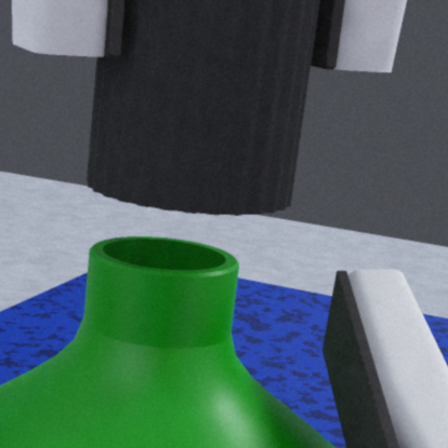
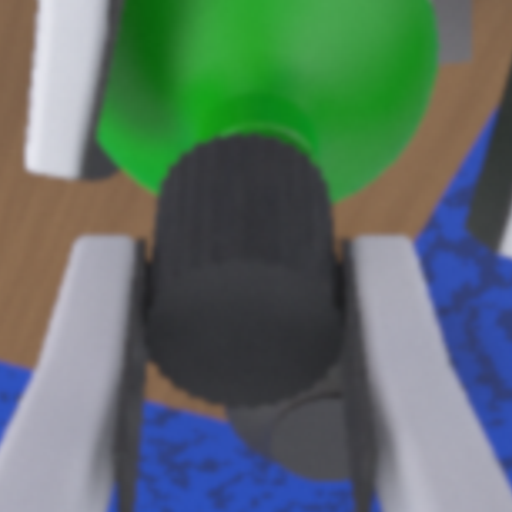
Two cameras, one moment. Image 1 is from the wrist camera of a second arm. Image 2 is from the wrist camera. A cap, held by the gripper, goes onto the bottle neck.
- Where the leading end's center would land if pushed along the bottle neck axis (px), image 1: (181, 255)
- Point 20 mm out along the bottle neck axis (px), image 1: (179, 106)
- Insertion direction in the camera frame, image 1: [-0.08, 0.95, 0.30]
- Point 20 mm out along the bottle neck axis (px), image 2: (259, 254)
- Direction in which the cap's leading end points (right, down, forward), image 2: [0.01, -0.63, 0.77]
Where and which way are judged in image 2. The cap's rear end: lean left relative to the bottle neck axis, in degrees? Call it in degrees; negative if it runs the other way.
0
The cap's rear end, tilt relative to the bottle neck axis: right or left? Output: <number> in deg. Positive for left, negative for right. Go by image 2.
0
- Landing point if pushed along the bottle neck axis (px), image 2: (243, 175)
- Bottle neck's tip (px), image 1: (164, 253)
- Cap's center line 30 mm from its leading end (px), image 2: (243, 333)
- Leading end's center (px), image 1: (188, 191)
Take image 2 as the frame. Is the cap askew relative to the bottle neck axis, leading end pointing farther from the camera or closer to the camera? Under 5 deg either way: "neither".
neither
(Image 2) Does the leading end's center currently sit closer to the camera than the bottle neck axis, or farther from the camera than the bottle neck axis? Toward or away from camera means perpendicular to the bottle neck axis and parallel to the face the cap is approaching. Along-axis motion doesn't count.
Closer
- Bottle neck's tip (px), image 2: (257, 178)
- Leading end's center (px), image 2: (244, 206)
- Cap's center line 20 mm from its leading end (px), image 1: (205, 39)
